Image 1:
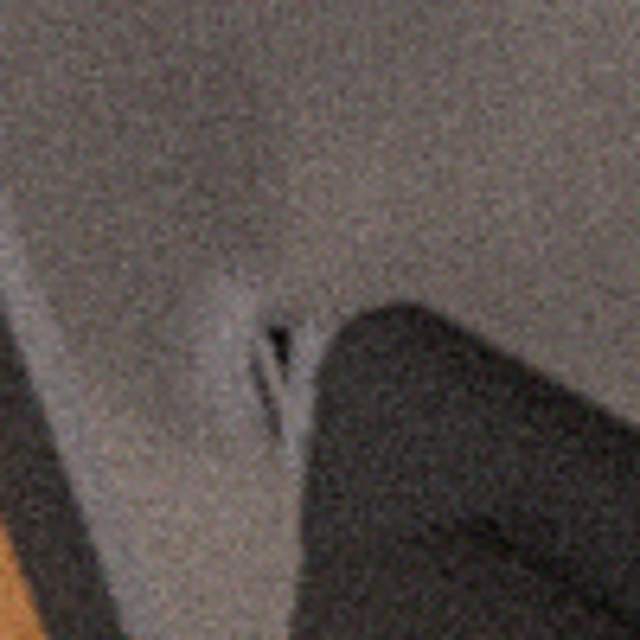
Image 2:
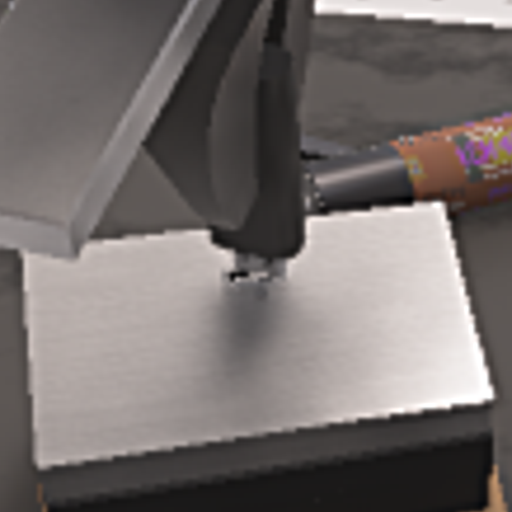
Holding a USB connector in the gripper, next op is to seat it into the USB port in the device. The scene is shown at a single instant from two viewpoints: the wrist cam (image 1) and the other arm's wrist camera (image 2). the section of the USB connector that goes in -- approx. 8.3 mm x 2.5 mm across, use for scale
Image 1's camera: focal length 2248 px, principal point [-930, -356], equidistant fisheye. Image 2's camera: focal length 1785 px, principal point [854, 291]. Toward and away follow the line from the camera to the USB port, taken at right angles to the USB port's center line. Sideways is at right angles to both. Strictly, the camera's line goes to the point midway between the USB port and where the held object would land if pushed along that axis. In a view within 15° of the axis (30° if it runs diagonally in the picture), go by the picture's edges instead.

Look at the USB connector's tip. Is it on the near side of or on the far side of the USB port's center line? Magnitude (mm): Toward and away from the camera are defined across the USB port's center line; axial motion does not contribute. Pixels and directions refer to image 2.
0 mm

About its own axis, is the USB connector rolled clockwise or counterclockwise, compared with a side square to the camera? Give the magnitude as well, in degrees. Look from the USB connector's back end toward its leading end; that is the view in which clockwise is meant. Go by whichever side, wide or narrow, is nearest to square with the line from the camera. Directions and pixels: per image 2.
Hard to tell from this view: probably between 35° clockwise and 7° clockwise. I'd look again from closer, or from another side.

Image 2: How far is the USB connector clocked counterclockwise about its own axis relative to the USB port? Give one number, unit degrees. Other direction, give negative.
-26

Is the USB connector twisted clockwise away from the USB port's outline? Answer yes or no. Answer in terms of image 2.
Yes

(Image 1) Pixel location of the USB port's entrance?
[285, 395]

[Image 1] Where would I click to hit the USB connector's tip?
[304, 391]

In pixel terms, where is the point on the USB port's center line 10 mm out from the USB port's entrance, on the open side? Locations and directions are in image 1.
[377, 460]

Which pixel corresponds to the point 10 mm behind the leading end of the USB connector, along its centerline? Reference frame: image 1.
[397, 456]

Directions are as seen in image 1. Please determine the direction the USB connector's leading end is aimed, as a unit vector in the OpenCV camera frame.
[0.03, -0.03, 1.00]

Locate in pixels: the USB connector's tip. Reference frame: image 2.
[260, 268]

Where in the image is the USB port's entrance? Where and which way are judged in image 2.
[257, 273]

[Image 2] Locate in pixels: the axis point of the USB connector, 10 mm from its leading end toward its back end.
[256, 225]

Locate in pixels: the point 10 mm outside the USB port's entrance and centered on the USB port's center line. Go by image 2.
[252, 231]

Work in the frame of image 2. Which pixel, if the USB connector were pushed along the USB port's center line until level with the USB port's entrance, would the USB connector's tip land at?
[261, 275]

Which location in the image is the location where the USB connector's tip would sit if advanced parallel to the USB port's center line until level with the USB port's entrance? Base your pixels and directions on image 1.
[290, 381]
